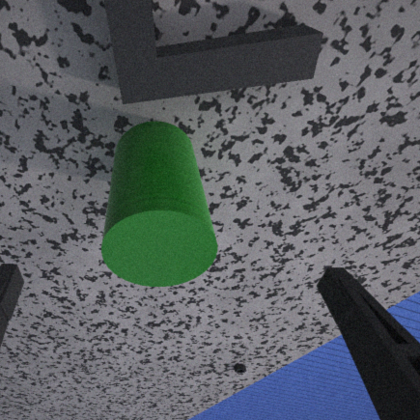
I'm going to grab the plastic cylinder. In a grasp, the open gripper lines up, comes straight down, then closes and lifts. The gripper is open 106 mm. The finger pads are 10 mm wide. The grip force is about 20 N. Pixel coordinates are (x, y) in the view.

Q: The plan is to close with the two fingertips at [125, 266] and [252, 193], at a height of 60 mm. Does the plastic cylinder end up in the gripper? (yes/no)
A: no
